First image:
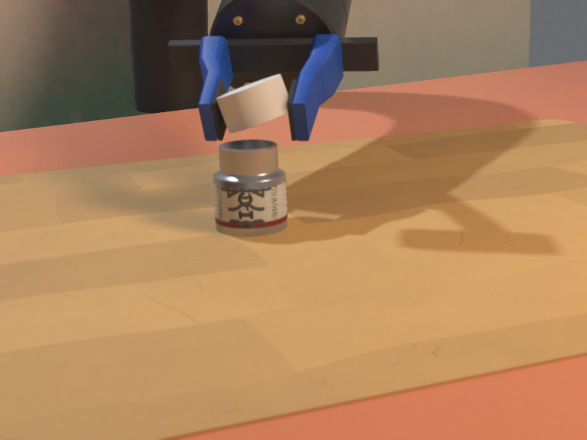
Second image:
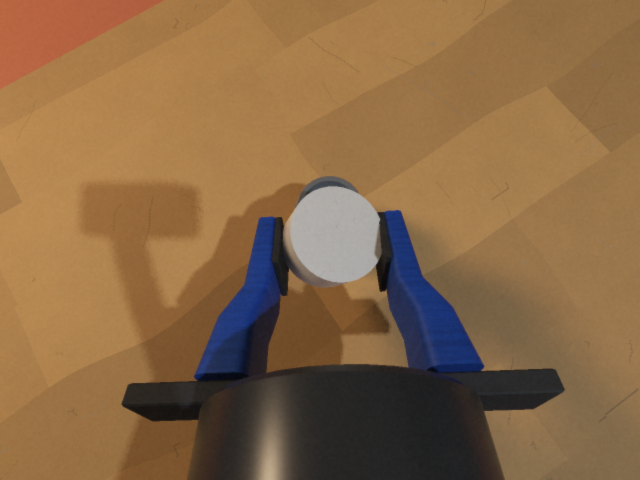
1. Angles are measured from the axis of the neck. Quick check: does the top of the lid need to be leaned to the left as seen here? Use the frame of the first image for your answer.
No.

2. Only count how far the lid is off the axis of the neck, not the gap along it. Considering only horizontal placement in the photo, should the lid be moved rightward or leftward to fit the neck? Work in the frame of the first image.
It should be moved leftward.

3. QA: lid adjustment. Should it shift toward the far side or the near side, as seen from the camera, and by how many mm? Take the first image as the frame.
Near side, 17.7 mm

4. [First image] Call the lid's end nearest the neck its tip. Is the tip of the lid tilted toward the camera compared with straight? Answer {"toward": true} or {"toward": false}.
{"toward": true}

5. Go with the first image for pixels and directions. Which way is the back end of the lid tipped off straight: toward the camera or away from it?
The back end is tipped away from the camera.
